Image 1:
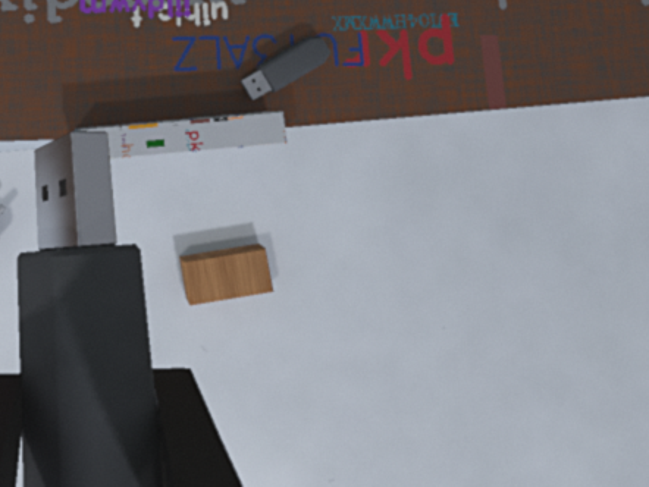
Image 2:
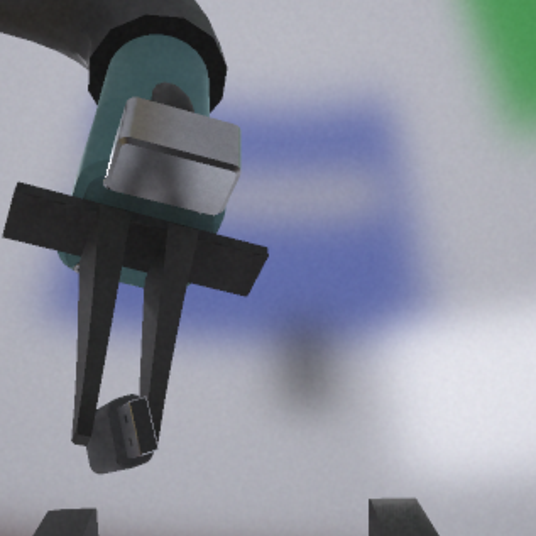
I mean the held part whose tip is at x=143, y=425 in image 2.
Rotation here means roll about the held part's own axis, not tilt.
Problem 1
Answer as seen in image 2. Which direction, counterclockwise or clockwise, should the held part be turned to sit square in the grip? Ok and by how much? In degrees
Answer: Clockwise, 26°
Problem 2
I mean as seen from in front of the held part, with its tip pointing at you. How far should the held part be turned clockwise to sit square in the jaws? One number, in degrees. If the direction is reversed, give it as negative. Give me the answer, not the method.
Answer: 26
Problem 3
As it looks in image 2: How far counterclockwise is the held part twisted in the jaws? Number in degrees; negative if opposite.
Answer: 26
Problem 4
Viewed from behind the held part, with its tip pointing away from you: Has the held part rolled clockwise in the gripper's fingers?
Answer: Yes
